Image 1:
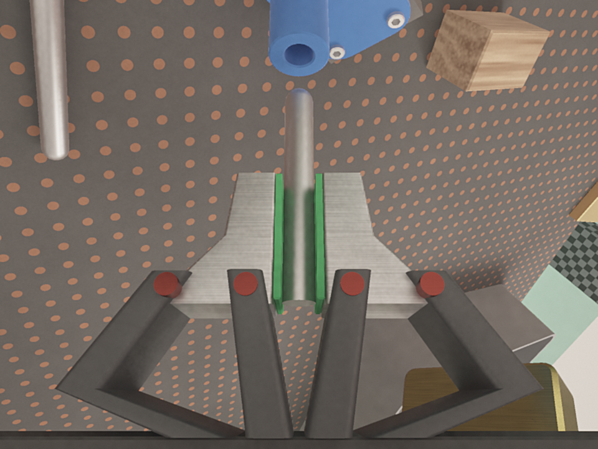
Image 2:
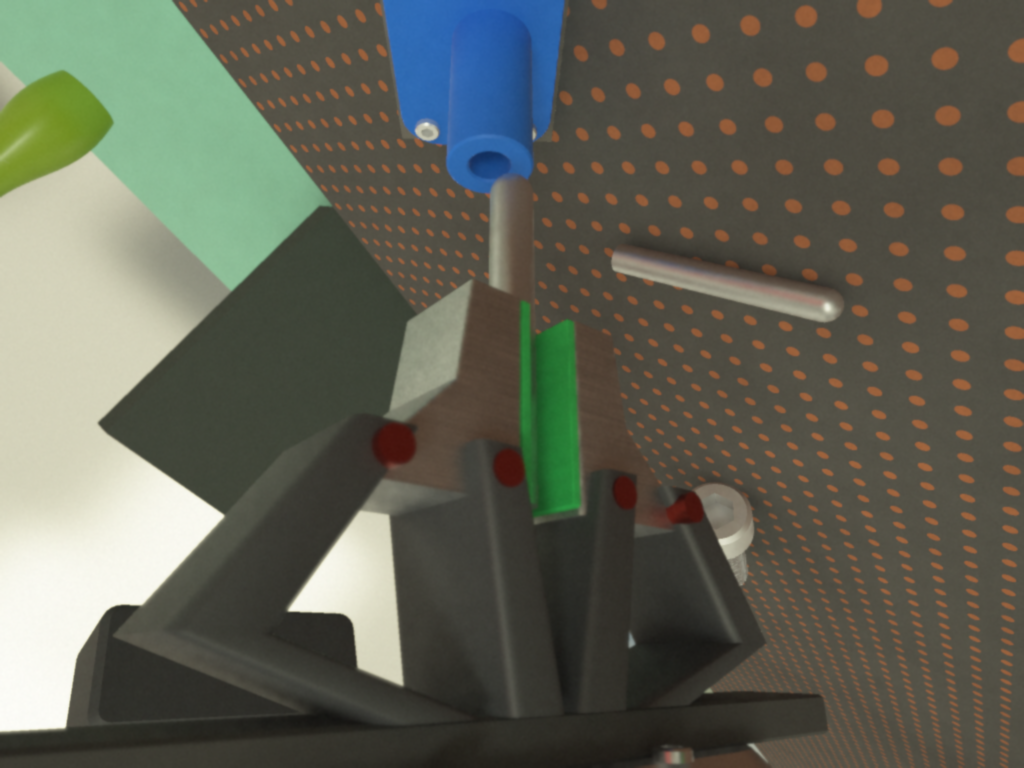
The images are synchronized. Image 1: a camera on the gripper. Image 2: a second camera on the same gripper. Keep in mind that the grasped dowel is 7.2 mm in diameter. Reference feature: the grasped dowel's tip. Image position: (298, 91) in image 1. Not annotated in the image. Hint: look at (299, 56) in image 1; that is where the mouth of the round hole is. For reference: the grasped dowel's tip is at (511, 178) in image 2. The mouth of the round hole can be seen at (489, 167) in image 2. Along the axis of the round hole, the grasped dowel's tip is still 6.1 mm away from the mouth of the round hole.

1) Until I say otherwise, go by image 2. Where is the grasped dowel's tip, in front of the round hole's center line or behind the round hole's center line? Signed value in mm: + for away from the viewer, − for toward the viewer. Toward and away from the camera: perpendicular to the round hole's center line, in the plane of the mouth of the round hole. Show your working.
Image 2: tip at (511, 178), round hole at (489, 167)
Image 1: tip at (298, 91), round hole at (299, 56)
Let g be the gap along the axis, d the offset away from image 2's camera, and s the offset to the right in image 2
s ≈ 3.8 mm
In image 2 it looks 1.6 mm out along the axis: 0.77 g + 0.64 d - 0.01 s = 1.6
In image 1 it looks 8.6 mm out along the axis: 0.73 g - 0.53 d + 0.43 s = 8.6
Solving: g = 6.1 mm, d = -4.8 mm
Final answer: -4.8
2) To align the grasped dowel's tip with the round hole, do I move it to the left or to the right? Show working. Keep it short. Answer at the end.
Tip at (511, 178), round hole at (489, 167)
Gap along the axis ≈ 6.1 mm
Pushed straight in, it lands at (511, 149)
Its miss has a component of 21.7 px to the right
Scale that way ≈ 5.77 px/mm
Offset = 21.7 / 5.77 = 3.8 mm
Final answer: left
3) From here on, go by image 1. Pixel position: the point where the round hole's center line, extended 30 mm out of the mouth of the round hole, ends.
(299, 160)
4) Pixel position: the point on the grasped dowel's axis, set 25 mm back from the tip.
(298, 177)
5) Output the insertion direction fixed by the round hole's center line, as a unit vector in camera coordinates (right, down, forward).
[0.00, -0.93, 0.37]
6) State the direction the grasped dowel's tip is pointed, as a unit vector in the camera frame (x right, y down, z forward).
[0.00, -0.93, 0.37]
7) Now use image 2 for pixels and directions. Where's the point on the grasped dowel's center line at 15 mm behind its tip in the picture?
(511, 255)
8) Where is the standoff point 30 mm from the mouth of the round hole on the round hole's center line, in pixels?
(487, 318)
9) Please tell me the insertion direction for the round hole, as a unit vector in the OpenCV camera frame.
[0.00, -0.93, 0.37]
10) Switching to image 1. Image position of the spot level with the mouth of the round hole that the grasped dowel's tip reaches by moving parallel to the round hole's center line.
(298, 72)
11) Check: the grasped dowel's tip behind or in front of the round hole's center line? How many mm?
6.0 mm behind
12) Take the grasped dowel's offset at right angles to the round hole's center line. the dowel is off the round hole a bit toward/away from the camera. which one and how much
away, 6.0 mm
